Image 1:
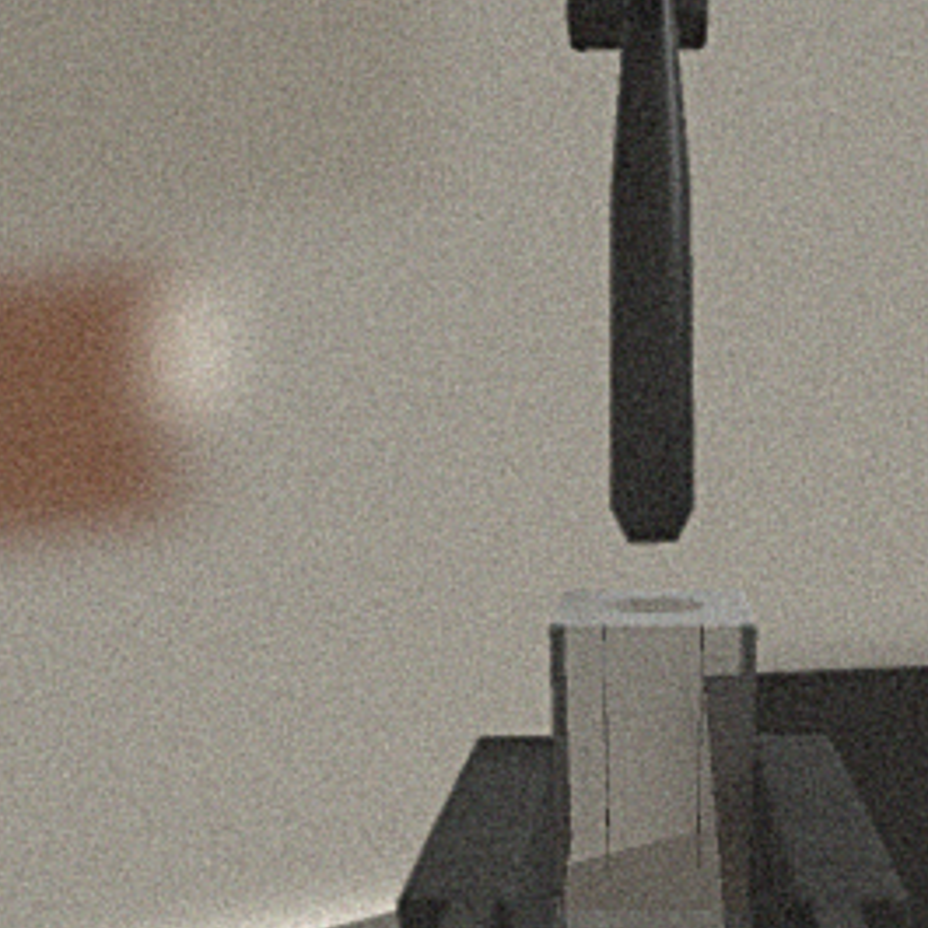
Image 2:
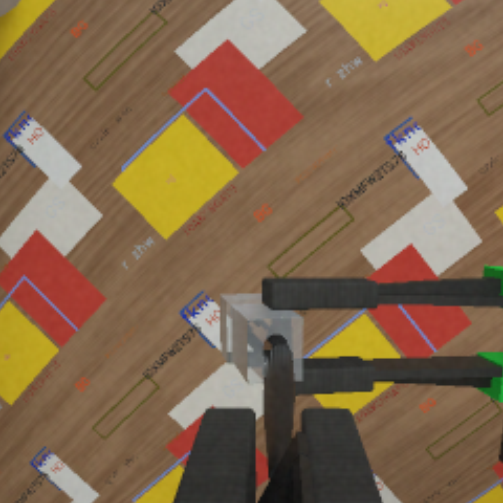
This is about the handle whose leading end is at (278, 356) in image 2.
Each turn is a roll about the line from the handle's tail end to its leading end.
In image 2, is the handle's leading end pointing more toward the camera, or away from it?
Away
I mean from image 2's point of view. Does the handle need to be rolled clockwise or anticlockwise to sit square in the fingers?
Anticlockwise
